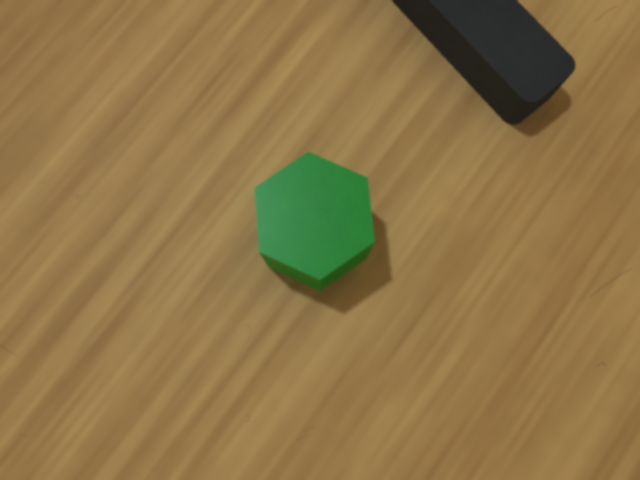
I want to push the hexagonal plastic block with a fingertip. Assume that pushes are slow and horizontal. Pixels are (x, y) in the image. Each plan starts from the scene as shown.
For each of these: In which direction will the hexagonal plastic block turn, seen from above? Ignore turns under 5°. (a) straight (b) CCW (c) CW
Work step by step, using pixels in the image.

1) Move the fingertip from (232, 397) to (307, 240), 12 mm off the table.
Center of mass: (314, 225)
The line of the push goes through the center of mass.
That leaves almost no lever to turn it.
Answer: a

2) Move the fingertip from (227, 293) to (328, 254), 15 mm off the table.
Center of mass: (314, 225)
Looking along the push, its line passes 10 mm right of the center of mass.
Pushing on the right turns it counterclockwise.
Answer: b
